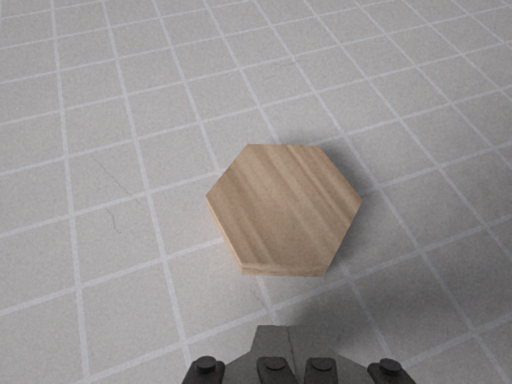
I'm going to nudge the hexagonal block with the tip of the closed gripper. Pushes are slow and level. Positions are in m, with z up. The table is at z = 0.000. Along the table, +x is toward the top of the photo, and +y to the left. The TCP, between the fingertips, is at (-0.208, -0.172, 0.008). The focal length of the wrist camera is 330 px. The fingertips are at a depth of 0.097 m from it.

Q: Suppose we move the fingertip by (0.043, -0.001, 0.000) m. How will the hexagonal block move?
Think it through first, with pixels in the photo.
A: The push goes from (286, 351) to (282, 219).
In the photo, it goes mostly up.
The center of mass is at (282, 206).
The push's line passes through the center of mass.
Pushing up, through the center of mass, slides it with almost no turn.
Answer: It slides along with almost no turn.
